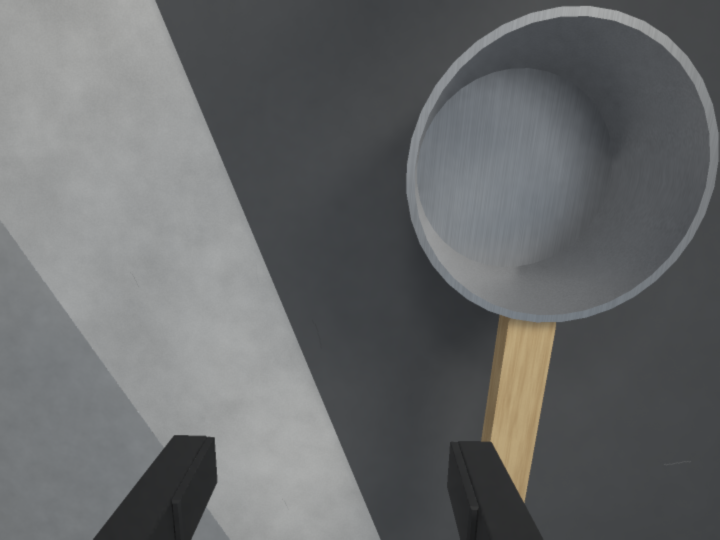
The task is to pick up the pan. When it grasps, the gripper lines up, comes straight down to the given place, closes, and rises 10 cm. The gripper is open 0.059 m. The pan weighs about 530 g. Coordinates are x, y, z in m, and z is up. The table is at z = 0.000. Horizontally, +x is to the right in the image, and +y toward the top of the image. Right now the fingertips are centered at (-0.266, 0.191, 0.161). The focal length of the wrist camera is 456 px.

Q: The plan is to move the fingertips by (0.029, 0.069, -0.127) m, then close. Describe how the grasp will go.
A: It's held firmly, and lifts cleanly.

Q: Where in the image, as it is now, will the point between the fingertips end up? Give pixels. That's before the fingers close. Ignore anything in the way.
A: (408, 170)

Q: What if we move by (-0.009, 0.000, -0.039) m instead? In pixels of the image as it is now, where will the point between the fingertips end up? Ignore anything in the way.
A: (315, 387)

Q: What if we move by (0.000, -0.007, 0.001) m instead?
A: (332, 486)
